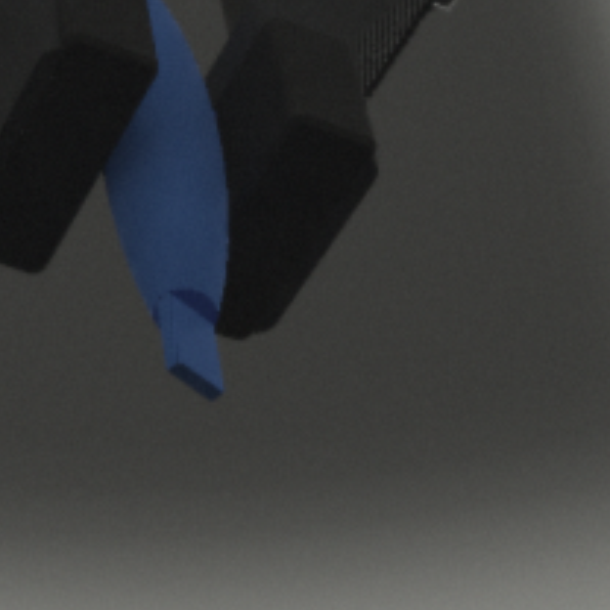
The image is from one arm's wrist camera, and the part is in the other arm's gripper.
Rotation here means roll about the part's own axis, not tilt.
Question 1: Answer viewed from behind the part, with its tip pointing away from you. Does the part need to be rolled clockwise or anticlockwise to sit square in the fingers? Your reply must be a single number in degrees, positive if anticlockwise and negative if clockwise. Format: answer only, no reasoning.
-18

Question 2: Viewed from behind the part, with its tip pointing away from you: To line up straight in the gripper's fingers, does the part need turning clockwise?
yes

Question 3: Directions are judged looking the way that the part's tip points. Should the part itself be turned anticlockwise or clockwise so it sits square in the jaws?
clockwise

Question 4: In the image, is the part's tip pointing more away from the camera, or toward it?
toward
